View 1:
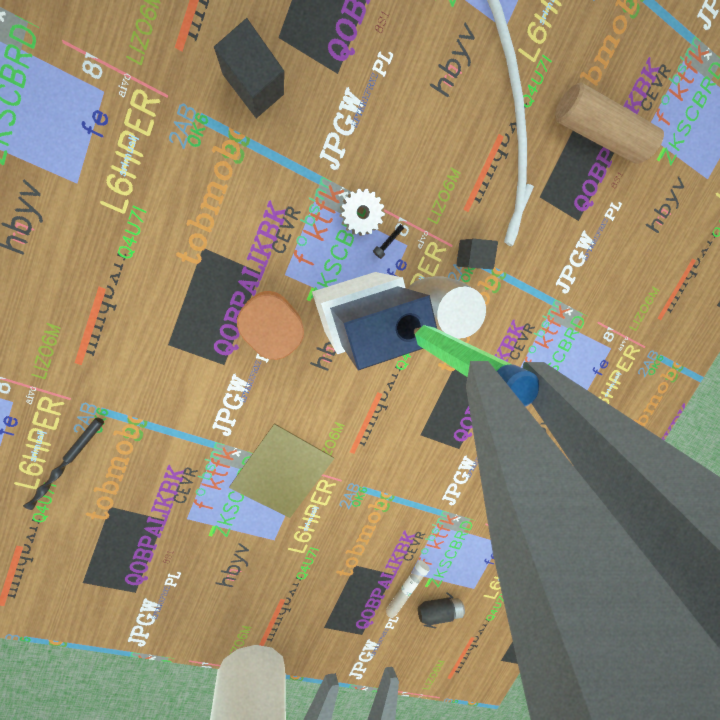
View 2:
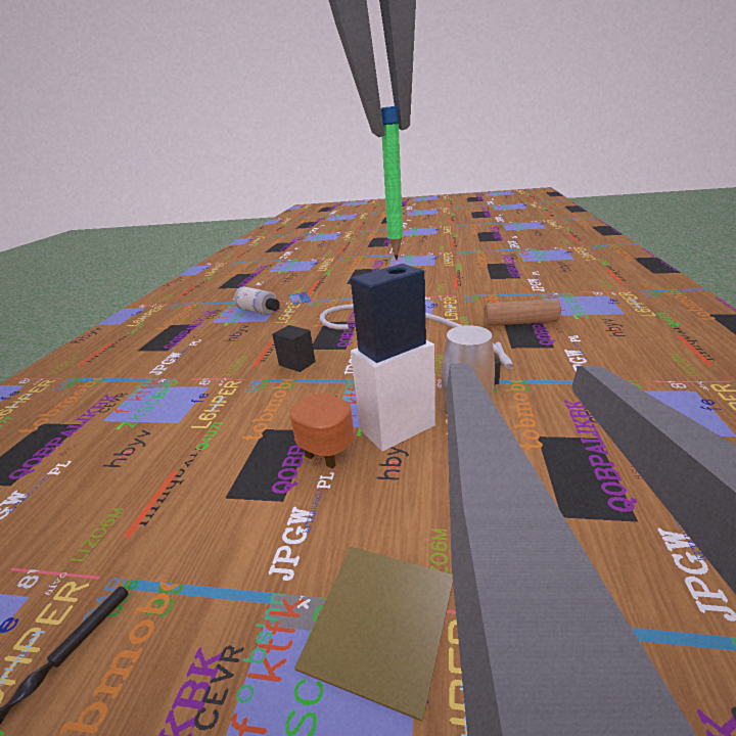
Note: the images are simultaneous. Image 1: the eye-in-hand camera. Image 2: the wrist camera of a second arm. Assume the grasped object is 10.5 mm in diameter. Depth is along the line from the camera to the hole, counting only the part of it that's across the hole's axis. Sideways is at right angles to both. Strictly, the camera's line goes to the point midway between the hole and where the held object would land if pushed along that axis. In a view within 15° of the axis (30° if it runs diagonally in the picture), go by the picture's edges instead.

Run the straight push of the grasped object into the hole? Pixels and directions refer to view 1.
Yes. It's lined up and straight, so push it straight in.
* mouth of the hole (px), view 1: x=409, y=327
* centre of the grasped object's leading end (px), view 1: x=414, y=330
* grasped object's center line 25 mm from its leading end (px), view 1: x=434, y=340
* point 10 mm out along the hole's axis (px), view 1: x=416, y=331
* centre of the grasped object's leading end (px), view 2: x=396, y=259
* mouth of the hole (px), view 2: x=397, y=270
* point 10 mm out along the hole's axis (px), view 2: x=396, y=256
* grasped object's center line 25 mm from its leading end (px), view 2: x=394, y=222
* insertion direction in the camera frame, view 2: [0.09, 0.86, 0.50]
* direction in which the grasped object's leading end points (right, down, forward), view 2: [0.08, 0.87, 0.49]
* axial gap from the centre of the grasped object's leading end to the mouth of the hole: 0.0076 m
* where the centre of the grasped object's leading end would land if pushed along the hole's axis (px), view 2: x=397, y=270
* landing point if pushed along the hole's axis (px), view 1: x=409, y=327
